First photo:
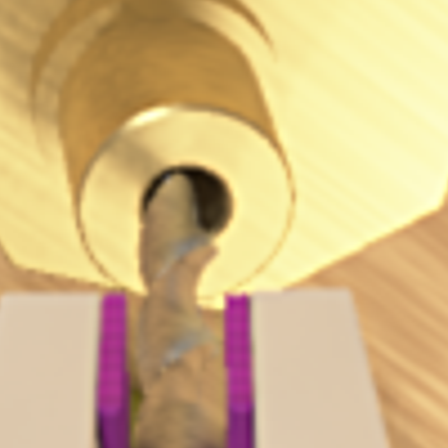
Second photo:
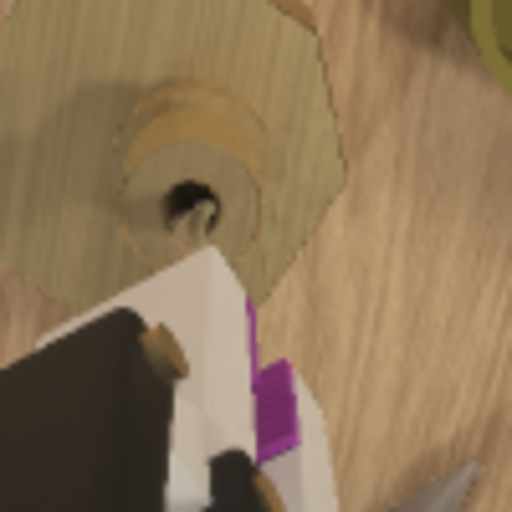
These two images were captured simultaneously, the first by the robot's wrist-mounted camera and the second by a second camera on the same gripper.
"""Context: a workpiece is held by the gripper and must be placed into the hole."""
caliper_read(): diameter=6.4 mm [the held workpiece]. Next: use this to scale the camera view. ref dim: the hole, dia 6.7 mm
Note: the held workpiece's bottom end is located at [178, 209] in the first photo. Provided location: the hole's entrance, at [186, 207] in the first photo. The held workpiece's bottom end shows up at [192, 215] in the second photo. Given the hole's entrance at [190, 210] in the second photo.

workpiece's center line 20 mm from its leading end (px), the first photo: [178, 322]
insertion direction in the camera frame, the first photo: [-0.11, -0.51, 0.85]
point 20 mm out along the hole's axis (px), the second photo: [187, 260]
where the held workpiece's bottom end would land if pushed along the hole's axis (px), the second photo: [192, 214]
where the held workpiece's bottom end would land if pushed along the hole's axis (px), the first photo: [177, 207]

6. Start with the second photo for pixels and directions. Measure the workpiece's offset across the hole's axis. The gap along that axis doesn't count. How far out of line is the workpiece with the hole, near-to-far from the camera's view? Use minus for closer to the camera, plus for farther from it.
+1 mm

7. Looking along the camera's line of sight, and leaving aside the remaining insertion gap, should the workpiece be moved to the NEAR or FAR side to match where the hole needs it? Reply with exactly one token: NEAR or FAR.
NEAR

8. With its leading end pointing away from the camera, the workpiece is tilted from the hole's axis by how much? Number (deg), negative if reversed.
-7

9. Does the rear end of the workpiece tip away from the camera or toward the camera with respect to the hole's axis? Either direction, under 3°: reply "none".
away
